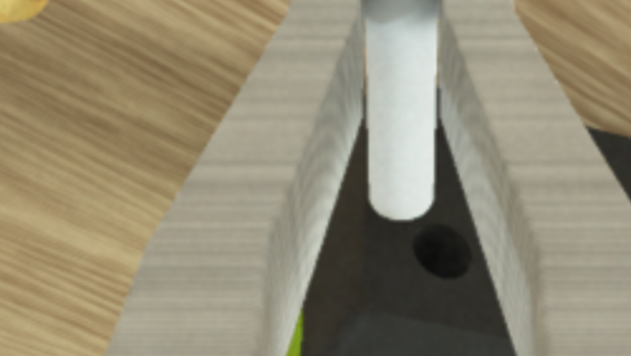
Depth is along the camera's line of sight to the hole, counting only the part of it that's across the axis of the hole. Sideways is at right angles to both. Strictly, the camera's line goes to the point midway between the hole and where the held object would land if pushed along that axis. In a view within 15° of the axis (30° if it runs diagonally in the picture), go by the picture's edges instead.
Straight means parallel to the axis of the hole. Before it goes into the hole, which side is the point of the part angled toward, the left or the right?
It's angled toward the right.
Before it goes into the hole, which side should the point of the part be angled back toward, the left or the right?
It should be angled back toward the left.
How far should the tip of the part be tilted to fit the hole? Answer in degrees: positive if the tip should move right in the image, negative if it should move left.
-20°
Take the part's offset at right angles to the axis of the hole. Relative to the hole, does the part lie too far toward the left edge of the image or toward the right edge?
It lies too far toward the left edge.
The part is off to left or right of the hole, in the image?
Left
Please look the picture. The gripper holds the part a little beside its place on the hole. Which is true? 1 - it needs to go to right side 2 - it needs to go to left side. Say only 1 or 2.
1
